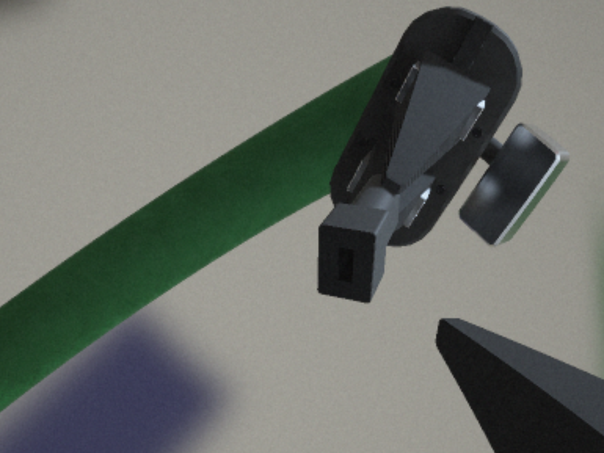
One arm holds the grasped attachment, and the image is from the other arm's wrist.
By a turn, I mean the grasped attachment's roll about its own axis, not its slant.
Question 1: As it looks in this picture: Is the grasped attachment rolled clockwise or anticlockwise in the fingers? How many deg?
anticlockwise, 25 degrees
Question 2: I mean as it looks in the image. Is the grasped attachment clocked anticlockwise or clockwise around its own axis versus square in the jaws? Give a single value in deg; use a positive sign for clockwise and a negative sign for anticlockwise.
-25
